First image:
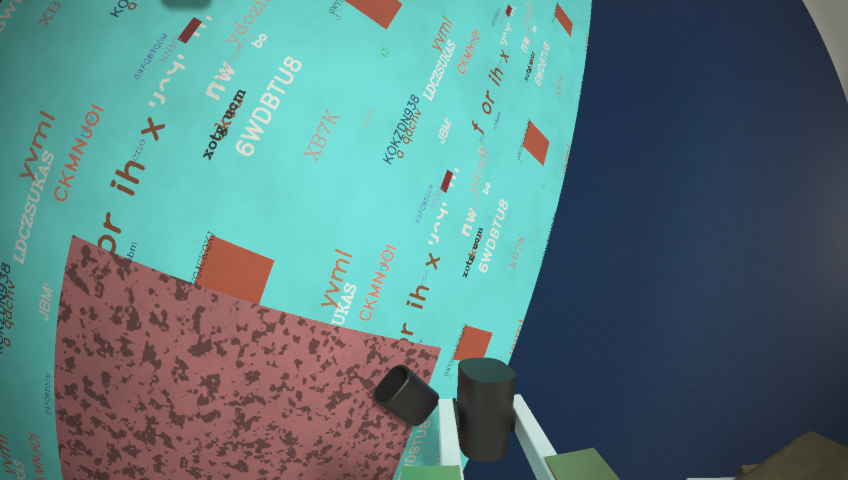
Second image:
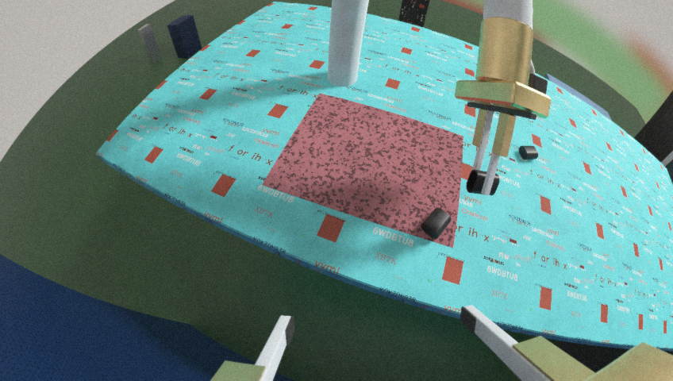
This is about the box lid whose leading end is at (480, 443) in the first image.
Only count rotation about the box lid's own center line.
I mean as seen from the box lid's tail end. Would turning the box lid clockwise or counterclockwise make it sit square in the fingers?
Clockwise
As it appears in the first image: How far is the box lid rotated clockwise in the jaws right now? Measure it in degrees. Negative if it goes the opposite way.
-10
